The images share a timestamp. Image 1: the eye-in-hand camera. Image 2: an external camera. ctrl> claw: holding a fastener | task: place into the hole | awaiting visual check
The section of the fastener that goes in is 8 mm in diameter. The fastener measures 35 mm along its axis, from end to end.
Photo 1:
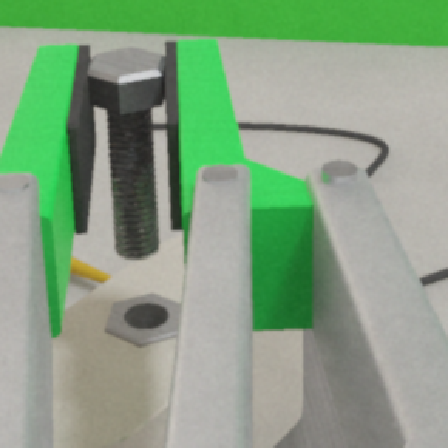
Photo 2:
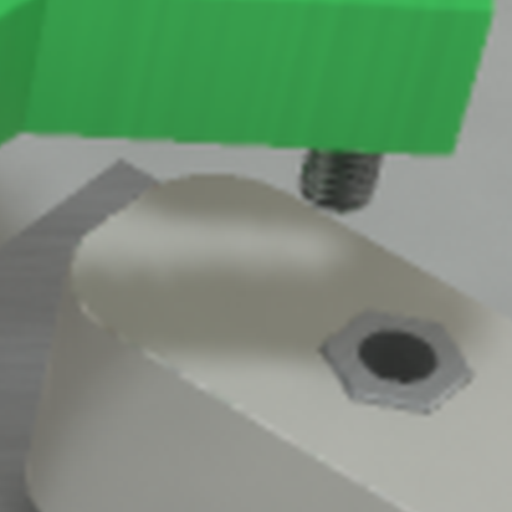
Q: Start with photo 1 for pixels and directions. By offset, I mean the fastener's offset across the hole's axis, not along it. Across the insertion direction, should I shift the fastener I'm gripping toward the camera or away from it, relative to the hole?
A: I should shift it away from the camera.
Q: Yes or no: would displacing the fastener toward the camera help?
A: No
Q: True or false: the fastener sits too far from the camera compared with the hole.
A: False
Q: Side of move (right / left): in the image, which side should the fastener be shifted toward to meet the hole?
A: Right
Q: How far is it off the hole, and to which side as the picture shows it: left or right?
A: 1.0 mm to the left
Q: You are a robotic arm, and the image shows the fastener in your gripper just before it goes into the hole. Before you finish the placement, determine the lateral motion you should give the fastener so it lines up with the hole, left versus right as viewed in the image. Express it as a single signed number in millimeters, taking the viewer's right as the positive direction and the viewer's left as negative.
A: +1.0 mm
